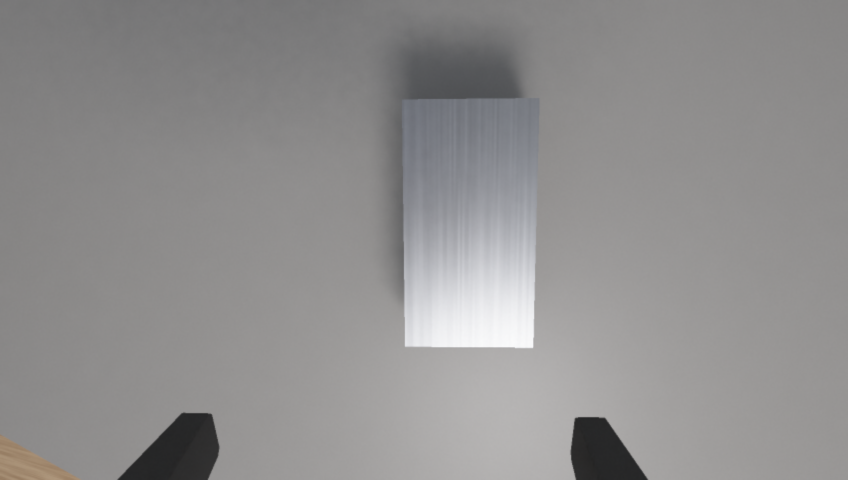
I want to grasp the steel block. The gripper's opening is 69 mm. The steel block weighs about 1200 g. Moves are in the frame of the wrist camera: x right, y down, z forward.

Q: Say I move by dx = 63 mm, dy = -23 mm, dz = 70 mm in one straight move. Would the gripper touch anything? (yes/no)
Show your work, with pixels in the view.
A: Path of the gripper's tip: [392, 433] to [600, 285]
Height above the table: 135 mm to 60 mm
Nothing is in the way.
Answer: no

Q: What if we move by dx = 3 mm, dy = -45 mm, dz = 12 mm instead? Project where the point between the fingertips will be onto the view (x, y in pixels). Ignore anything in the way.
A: [407, 202]

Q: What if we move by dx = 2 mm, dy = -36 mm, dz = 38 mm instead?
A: [409, 246]
